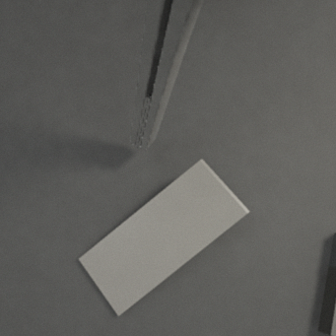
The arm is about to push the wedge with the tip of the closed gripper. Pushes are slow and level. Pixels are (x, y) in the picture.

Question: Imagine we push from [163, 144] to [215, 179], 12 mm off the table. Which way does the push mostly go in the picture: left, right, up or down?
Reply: right

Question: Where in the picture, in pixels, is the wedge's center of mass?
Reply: [176, 225]

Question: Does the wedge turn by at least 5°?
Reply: Yes.
